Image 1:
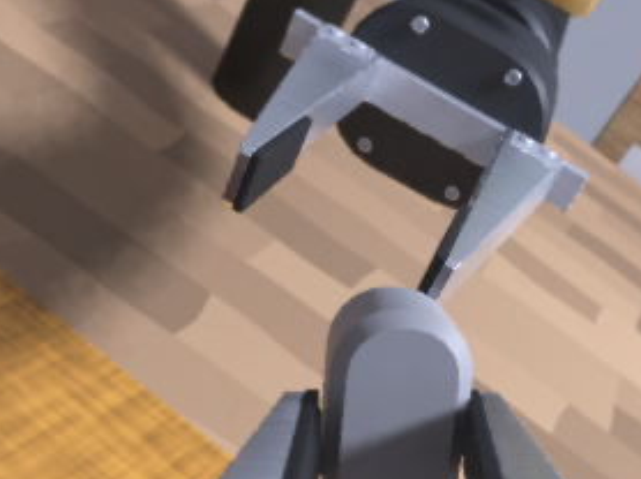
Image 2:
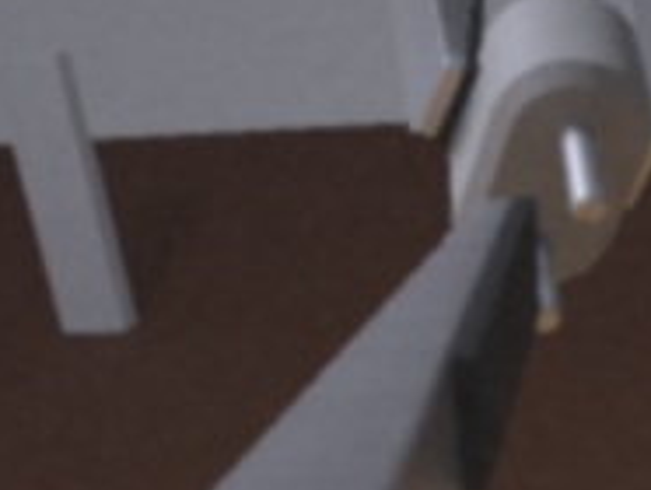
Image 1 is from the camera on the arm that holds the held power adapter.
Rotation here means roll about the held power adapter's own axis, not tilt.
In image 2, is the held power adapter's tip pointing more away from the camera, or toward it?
Toward
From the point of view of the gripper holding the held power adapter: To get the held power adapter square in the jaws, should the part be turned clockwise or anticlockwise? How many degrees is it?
Anticlockwise, 6°
